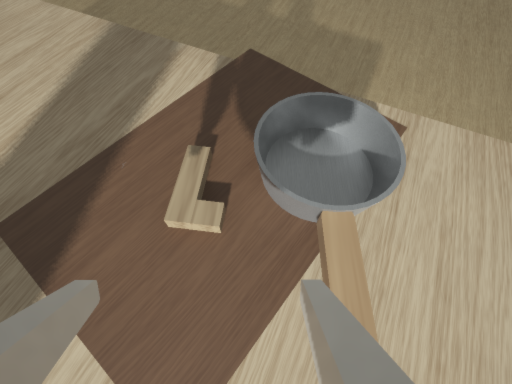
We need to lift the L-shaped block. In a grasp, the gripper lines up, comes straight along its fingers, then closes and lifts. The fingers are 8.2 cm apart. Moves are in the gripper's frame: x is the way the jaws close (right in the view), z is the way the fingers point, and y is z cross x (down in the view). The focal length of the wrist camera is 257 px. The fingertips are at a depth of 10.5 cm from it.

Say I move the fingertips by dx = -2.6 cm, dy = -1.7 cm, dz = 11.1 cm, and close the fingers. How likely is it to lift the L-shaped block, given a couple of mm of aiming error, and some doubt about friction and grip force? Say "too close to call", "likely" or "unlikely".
likely

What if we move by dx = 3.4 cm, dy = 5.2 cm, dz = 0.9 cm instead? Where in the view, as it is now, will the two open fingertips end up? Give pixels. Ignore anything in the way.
(194, 368) and (359, 366)

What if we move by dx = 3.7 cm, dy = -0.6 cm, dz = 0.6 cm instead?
(191, 268) and (383, 267)
